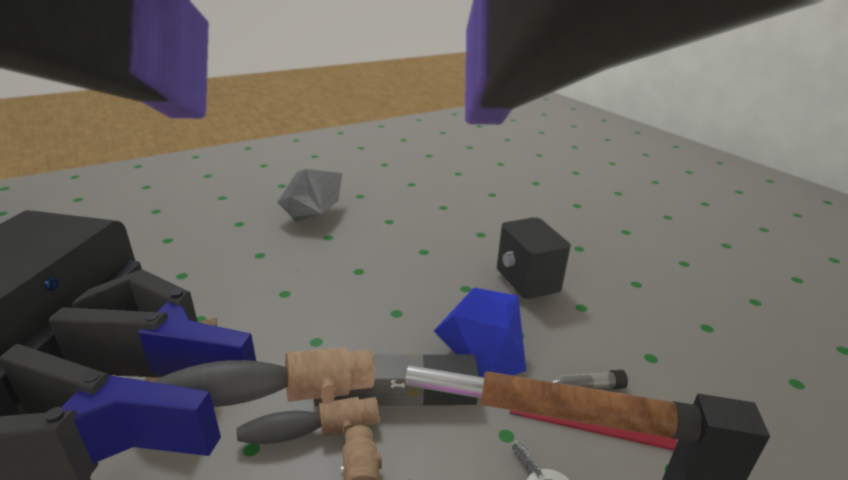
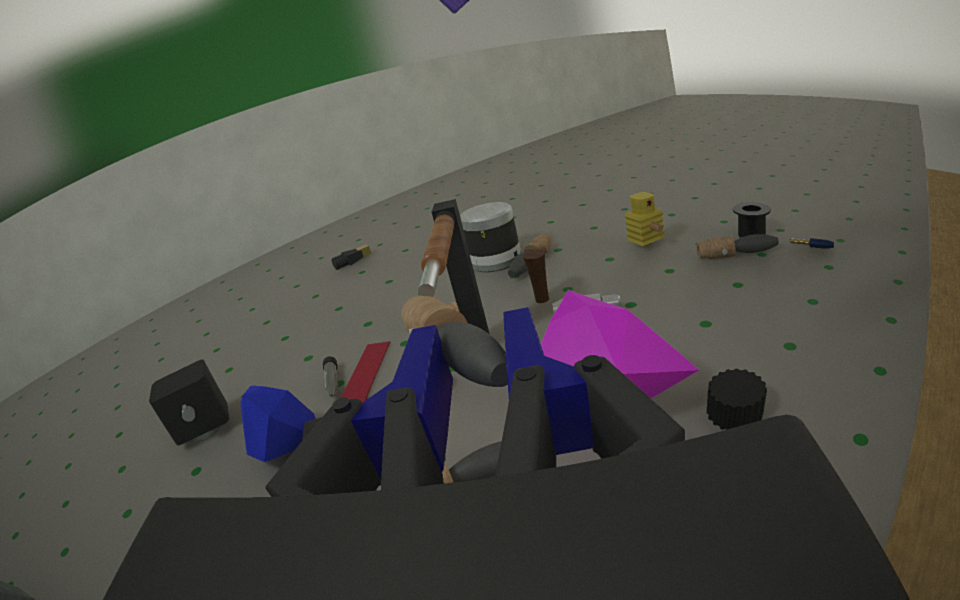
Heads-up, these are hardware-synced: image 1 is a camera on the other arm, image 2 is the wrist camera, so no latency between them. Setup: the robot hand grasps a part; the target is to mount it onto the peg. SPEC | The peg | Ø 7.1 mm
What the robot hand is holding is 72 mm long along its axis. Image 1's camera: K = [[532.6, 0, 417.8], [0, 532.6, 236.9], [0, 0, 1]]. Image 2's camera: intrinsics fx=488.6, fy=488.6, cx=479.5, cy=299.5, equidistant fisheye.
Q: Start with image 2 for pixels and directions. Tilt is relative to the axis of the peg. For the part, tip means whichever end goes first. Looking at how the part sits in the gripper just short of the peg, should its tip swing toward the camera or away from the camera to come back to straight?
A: Its tip should swing 21° toward the camera.
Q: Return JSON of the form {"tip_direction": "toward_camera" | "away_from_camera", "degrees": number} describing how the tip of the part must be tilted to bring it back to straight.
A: {"tip_direction": "toward_camera", "degrees": 21}
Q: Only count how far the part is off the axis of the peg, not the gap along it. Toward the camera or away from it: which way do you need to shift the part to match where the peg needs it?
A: Toward
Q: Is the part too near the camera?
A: No
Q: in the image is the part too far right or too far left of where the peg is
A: too far left
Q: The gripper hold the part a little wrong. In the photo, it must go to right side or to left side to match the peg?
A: Right side
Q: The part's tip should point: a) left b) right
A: b
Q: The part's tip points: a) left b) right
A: a
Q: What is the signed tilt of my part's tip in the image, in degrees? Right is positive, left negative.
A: -21°
